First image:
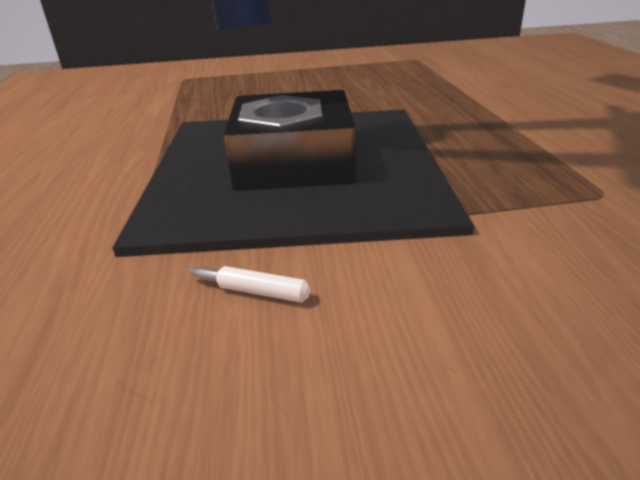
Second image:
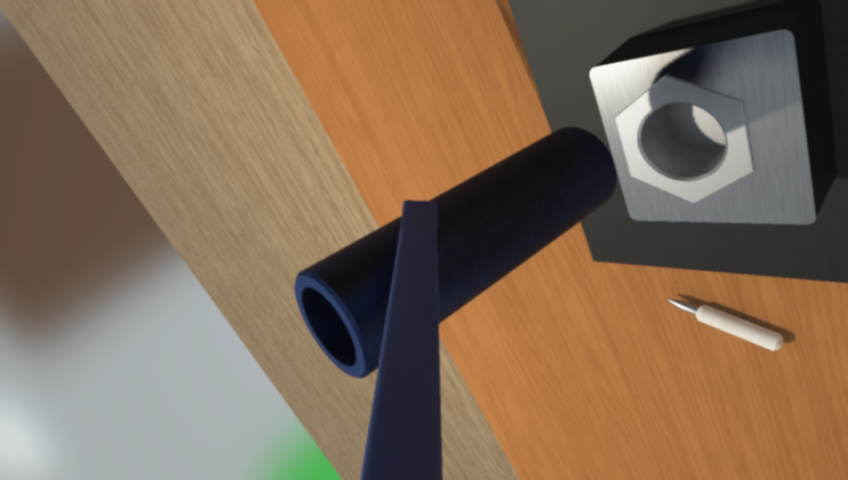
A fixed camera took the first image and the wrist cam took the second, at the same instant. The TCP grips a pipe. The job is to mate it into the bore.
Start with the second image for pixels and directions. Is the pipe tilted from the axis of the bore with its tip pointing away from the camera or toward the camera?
Away

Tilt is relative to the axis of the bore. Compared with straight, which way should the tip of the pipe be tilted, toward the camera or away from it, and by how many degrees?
Toward the camera, 2°

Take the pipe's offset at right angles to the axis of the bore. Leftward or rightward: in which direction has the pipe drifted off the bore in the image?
Leftward

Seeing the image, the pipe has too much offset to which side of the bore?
The left

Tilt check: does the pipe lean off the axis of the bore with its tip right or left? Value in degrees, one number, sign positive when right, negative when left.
9

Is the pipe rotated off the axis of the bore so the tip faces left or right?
Right
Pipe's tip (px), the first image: (244, 26)
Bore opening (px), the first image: (280, 108)
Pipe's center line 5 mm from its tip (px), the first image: (243, 17)
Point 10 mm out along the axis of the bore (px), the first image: (279, 92)
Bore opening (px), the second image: (680, 143)
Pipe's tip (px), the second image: (576, 169)
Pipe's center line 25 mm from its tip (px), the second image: (534, 196)
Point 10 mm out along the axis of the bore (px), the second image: (670, 155)
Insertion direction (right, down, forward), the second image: [0.63, -0.56, 0.53]
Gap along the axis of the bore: 45.1 mm
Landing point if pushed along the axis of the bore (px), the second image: (630, 115)
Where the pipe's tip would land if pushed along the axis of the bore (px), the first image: (253, 103)

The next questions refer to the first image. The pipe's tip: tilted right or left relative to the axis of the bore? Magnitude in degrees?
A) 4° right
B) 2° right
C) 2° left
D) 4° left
A

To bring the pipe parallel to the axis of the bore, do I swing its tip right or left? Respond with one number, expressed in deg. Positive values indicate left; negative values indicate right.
4
